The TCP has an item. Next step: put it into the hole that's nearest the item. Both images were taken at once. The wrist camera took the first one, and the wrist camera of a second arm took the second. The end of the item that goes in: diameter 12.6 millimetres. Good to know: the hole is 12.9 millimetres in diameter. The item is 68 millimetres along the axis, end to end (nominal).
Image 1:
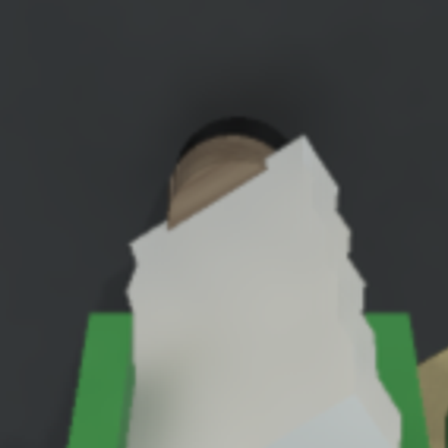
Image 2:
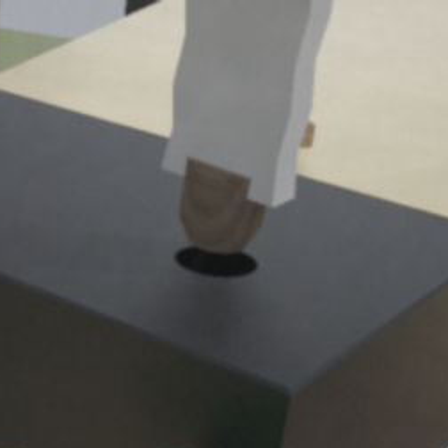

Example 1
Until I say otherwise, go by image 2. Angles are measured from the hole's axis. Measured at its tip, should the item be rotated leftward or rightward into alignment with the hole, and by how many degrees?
Rightward, 2°

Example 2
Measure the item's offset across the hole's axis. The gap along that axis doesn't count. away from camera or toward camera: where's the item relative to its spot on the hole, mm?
away from camera, 1 mm

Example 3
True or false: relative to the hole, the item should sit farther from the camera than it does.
False

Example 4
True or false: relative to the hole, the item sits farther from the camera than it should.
True
